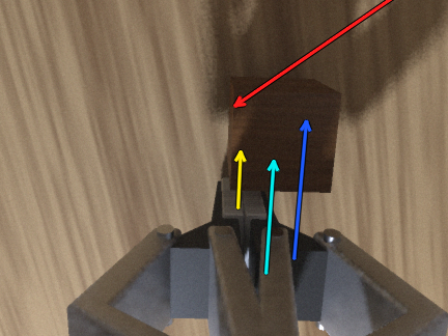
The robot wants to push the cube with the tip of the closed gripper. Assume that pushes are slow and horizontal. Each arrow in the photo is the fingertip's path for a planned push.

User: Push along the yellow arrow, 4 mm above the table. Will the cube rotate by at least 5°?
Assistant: Yes.

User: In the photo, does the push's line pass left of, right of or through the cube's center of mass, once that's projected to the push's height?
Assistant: Left of it

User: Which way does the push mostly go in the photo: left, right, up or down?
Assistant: up

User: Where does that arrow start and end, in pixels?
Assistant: From [238, 207] to [240, 151]
